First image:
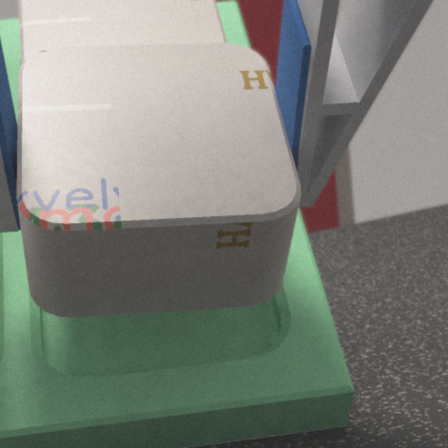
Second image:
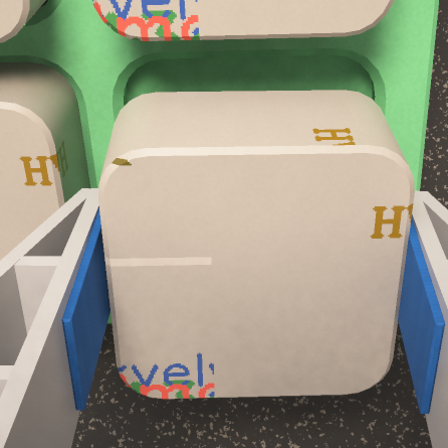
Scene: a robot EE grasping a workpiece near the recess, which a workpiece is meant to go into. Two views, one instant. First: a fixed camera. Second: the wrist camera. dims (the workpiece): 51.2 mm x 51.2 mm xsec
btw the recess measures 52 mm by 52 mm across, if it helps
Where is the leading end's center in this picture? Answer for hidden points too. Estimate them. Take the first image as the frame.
x=150, y=218
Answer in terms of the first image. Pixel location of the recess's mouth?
x=153, y=265
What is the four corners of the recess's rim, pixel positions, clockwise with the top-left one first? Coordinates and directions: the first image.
x=33, y=195, x=245, y=173, x=289, y=345, x=41, y=376
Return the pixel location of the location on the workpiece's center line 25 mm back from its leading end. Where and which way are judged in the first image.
x=153, y=130
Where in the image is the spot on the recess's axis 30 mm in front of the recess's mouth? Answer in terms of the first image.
x=148, y=170
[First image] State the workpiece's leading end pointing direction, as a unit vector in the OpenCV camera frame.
[-0.06, 0.65, 0.76]
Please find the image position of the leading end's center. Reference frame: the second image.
x=249, y=213
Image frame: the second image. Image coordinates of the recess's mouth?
x=250, y=179
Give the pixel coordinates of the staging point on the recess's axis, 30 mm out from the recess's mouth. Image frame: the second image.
x=249, y=250
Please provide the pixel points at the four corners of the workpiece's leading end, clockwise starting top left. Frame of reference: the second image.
x=115, y=95, x=384, y=92, x=362, y=312, x=135, y=317
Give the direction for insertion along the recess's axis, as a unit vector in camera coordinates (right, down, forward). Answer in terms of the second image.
[0.01, -0.55, 0.83]
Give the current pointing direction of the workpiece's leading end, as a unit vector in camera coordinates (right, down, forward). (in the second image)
[-0.04, -0.55, 0.83]
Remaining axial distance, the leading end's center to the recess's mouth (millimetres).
15.7 mm
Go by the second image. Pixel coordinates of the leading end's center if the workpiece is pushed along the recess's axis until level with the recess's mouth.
x=250, y=179
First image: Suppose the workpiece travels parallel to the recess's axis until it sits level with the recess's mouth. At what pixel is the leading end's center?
x=153, y=265
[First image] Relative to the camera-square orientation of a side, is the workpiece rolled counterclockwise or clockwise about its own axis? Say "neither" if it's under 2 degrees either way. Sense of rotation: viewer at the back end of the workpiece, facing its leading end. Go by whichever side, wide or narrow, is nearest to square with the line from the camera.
counterclockwise
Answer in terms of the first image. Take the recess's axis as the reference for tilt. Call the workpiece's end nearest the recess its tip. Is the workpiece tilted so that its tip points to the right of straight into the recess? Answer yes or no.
no
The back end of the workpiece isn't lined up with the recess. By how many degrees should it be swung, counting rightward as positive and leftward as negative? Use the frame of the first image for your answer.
-3°
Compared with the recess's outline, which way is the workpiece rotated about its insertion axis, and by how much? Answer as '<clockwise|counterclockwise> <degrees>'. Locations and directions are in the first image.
clockwise 2
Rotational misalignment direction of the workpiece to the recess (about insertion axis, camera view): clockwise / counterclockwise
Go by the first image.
clockwise
